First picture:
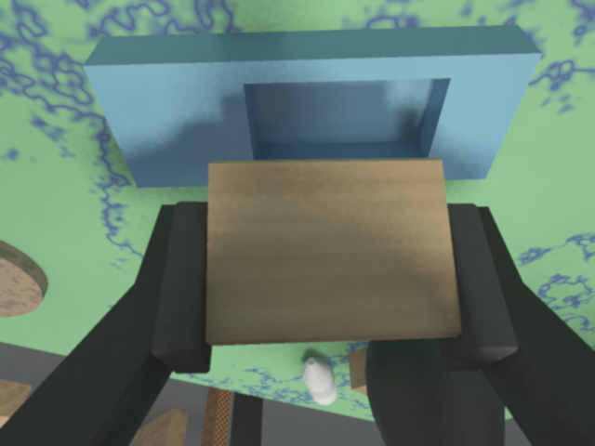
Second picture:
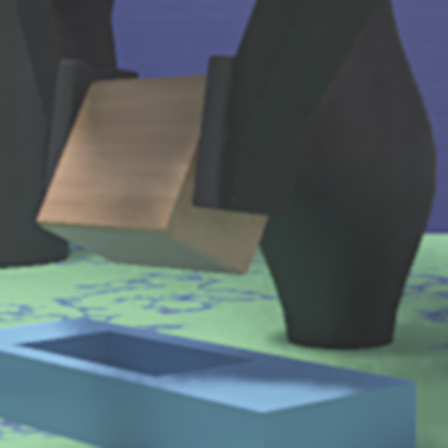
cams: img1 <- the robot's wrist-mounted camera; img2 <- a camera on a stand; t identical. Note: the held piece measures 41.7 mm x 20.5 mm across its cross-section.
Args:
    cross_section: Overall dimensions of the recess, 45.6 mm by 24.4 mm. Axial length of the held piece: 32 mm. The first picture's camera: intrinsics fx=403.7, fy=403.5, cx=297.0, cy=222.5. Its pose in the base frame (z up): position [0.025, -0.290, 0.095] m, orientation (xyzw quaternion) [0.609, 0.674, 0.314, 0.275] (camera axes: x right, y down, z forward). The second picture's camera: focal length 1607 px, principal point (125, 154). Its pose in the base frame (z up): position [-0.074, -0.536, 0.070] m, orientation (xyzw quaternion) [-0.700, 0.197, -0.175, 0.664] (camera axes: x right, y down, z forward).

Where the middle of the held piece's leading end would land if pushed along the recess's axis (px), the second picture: (138, 358)
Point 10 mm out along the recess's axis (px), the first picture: (347, 153)
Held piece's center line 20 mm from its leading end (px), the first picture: (325, 275)
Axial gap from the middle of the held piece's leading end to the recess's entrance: 20.7 mm
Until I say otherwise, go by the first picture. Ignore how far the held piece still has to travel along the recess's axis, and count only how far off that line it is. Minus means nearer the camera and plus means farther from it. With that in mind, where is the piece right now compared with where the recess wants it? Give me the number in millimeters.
-3.9 mm
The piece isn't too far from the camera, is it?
No, it isn't.
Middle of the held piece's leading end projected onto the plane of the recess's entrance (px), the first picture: (316, 117)
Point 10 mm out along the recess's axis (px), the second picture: (129, 300)
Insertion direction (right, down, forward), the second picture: [0.02, 1.00, 0.06]
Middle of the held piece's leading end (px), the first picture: (320, 176)
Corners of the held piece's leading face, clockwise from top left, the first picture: (214, 160), (435, 157), (404, 189), (227, 192)
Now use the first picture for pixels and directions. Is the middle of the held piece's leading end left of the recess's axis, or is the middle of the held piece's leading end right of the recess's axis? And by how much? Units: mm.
6.1 mm left
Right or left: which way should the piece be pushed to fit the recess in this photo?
It should be pushed to the right.
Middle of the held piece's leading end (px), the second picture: (136, 250)
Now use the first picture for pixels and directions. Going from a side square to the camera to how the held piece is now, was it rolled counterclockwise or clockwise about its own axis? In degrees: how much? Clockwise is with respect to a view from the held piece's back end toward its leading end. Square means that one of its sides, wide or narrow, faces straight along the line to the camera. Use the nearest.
7 degrees clockwise
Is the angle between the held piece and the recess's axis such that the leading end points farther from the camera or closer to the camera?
Closer
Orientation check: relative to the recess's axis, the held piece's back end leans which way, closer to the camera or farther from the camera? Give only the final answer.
Farther
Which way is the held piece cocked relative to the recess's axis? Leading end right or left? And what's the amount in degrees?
3 degrees right
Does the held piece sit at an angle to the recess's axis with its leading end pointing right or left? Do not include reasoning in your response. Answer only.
Right
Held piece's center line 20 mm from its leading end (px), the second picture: (172, 154)
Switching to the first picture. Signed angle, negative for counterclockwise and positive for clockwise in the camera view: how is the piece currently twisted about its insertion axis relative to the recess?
3°
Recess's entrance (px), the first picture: (343, 127)
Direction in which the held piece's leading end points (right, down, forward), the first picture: [-0.03, -0.97, 0.22]
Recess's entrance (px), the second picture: (129, 352)
